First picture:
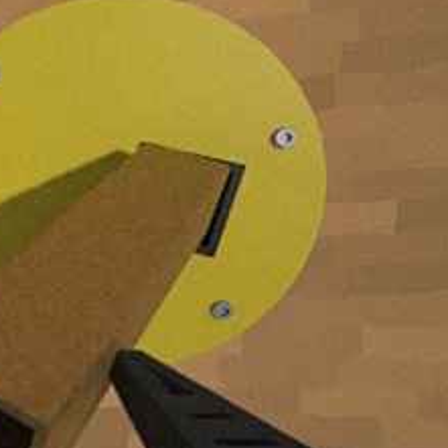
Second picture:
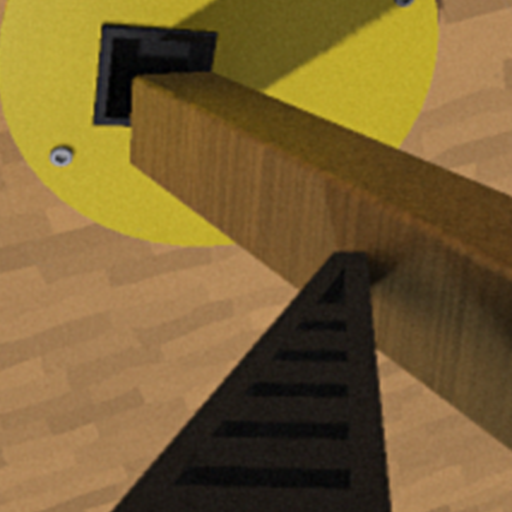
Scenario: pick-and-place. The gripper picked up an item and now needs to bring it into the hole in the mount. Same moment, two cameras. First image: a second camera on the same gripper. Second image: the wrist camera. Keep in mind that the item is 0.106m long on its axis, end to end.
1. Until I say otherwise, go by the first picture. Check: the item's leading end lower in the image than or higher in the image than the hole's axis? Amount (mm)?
higher, 4.2 mm

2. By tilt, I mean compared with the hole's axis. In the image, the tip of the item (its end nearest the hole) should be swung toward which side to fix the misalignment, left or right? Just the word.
left

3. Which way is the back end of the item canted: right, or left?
It's canted left.

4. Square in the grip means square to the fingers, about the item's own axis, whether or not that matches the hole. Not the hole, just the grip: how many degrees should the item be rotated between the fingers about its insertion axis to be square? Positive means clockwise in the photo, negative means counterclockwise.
-5.7°

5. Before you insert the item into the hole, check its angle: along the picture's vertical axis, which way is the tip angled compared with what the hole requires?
Up

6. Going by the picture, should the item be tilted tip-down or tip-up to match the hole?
tip-down

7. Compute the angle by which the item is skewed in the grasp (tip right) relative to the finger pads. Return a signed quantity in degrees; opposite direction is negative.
37.5

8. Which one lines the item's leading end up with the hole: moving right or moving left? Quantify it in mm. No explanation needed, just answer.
right, 2.8 mm

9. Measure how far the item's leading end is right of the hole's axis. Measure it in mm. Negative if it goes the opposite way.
-2.8

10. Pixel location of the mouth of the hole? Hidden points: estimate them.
(178, 199)

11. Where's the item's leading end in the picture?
(174, 188)

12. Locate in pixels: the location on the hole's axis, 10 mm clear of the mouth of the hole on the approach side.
(185, 205)

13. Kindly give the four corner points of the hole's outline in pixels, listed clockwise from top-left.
(149, 152), (233, 172), (207, 247), (126, 225)

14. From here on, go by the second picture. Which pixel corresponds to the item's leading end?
(174, 117)

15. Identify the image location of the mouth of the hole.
(155, 81)

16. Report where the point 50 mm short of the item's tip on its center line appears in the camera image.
(305, 192)

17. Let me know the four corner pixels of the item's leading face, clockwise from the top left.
(133, 75), (217, 71), (211, 156), (129, 166)

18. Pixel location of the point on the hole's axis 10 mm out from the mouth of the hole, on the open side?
(159, 102)

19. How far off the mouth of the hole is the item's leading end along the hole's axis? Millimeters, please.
10.2 mm

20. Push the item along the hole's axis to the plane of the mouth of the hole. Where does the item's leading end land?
(169, 95)

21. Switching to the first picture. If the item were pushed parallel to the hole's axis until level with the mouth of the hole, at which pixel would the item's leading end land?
(167, 183)

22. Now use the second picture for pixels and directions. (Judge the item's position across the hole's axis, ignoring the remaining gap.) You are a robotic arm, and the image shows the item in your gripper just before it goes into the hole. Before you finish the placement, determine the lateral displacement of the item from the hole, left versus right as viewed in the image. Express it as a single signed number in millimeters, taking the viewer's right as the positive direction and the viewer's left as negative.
+2.6 mm

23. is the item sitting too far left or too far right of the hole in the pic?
too far right
